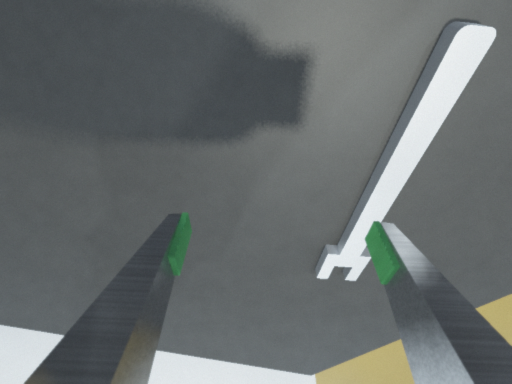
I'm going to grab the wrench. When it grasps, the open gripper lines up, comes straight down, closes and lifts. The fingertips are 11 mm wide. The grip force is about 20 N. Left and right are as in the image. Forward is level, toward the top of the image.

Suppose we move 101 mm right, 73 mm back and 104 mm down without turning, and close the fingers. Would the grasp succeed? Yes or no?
Yes

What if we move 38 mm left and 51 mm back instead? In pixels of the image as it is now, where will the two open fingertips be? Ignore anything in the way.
(136, 285) and (267, 291)

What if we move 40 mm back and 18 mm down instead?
(210, 246) and (336, 252)

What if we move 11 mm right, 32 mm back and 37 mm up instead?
(214, 359) and (405, 367)

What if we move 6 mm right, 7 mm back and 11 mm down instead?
(211, 214) and (368, 221)
